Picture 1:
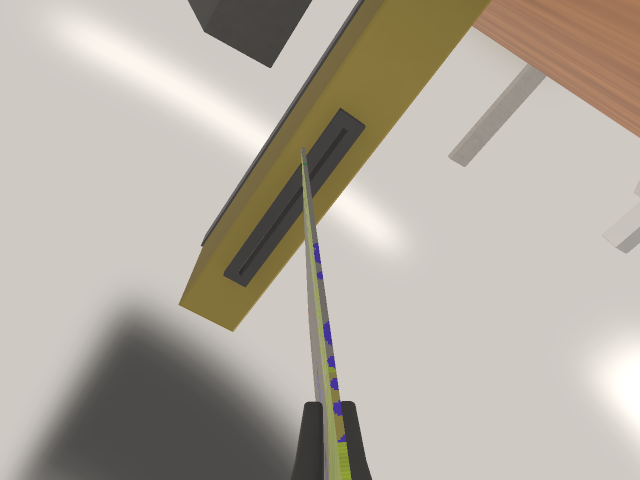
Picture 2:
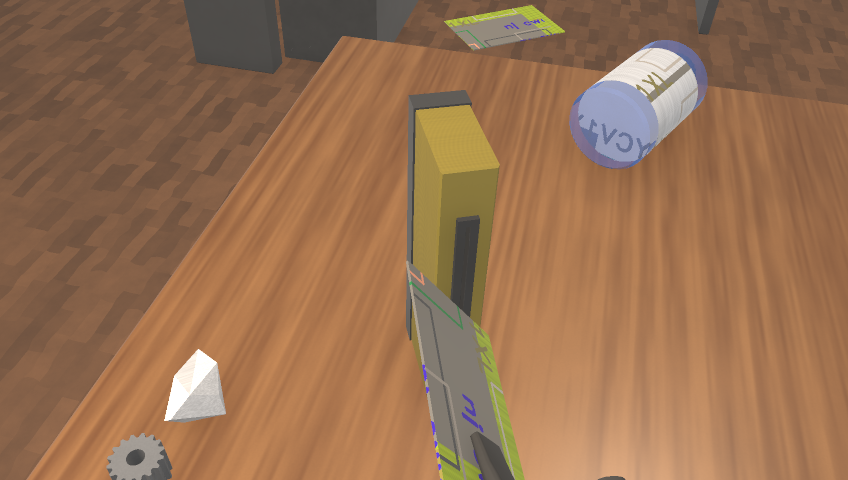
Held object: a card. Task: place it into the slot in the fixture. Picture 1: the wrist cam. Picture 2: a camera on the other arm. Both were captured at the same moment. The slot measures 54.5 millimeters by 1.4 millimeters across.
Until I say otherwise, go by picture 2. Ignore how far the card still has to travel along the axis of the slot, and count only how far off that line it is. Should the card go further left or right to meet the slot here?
right

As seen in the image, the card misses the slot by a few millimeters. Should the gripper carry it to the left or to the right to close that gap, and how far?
To the right, 7 mm

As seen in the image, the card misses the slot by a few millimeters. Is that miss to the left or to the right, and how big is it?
To the left, 7 mm

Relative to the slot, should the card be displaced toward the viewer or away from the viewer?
Away from the viewer

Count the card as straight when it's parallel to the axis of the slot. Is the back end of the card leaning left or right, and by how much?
Left, 5.2°

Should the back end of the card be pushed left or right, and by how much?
Right, 5.2°

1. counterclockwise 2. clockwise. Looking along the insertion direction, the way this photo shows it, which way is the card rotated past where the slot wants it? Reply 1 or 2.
1
